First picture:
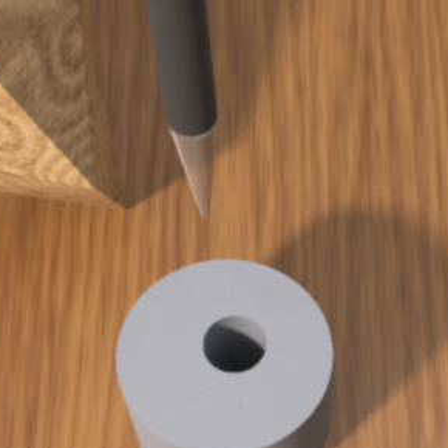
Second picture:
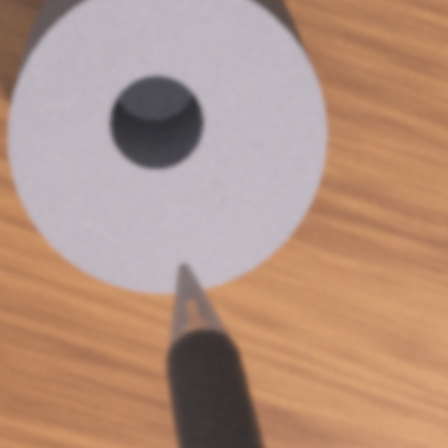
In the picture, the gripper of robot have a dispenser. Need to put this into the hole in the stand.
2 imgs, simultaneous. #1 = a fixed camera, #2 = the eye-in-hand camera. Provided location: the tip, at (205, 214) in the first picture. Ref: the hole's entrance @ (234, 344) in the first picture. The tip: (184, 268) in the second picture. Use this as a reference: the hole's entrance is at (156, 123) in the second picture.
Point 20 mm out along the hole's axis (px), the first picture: (228, 296)
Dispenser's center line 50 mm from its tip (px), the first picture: (177, 12)

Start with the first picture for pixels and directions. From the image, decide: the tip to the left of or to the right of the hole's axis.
Left
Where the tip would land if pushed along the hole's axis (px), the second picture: (173, 141)
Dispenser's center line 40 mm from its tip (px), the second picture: (213, 414)

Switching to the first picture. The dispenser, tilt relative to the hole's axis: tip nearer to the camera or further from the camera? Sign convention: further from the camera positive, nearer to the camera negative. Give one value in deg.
+2

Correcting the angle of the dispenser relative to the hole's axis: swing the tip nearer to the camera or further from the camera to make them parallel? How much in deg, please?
Nearer, 2°

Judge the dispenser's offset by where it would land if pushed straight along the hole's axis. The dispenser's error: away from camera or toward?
Toward the camera.

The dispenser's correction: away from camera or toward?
Away from the camera.
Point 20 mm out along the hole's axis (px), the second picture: (158, 163)
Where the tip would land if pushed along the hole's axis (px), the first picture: (226, 357)

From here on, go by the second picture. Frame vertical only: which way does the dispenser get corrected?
Toward the top

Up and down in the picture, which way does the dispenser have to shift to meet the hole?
Up

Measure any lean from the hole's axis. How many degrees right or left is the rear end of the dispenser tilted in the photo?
2° right.

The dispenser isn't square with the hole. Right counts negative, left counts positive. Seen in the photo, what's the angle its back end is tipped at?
-2°
